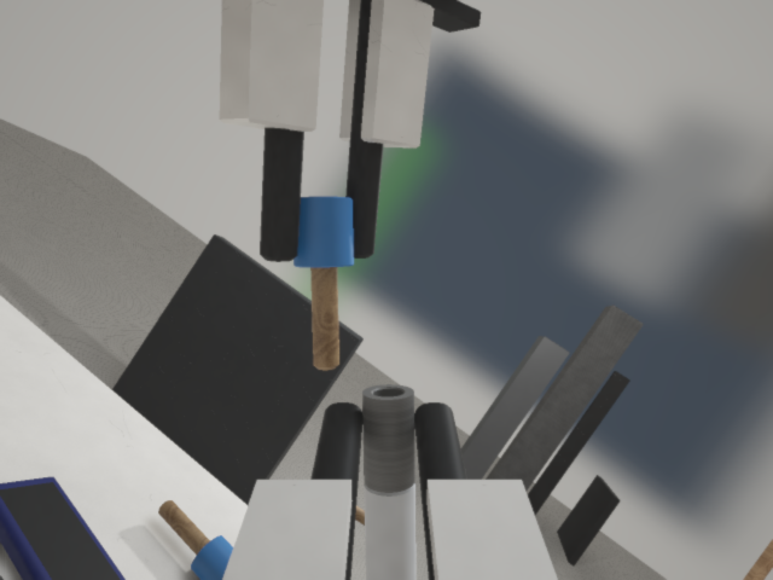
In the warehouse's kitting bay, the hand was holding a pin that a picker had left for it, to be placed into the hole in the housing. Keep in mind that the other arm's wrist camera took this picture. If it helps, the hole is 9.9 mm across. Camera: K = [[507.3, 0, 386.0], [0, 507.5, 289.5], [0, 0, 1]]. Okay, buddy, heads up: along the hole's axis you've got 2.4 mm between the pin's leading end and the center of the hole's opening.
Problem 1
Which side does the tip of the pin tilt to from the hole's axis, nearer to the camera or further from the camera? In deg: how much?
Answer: 0°
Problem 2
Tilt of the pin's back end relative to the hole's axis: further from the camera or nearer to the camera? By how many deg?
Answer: 0°
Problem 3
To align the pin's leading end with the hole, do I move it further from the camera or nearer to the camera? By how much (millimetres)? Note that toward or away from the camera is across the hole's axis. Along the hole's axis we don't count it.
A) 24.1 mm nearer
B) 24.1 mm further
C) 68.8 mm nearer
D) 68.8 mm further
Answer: A
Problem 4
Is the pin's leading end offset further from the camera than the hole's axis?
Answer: Yes
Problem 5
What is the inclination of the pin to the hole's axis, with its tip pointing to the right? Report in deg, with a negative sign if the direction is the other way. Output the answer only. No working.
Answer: 0
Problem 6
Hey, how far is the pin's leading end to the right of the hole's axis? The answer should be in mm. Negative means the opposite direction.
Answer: -20.7
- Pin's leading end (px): (326, 367)
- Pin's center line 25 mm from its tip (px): (324, 299)
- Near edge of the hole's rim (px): (389, 396)
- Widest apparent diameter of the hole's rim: 31 px
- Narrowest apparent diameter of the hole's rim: 9 px
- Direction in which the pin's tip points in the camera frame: [0.01, 1.00, 0.10]
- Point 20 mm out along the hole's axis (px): (387, 329)
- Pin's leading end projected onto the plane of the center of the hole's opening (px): (326, 374)
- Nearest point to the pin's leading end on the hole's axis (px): (388, 384)
